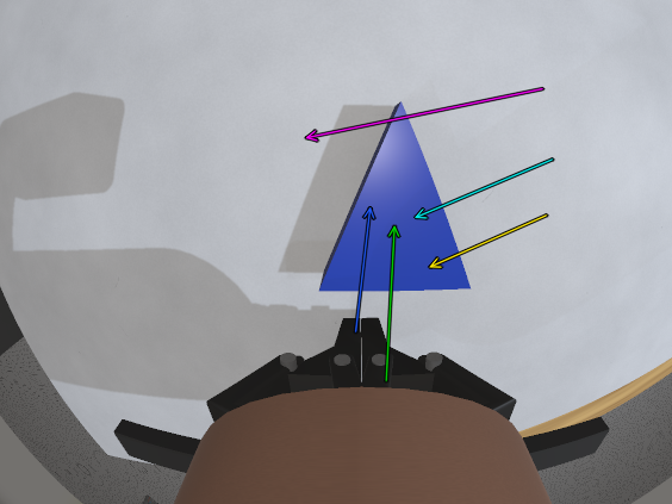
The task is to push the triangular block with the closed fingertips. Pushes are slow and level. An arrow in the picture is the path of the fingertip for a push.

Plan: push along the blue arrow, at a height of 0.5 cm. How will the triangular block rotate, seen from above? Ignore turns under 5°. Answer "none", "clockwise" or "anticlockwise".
clockwise
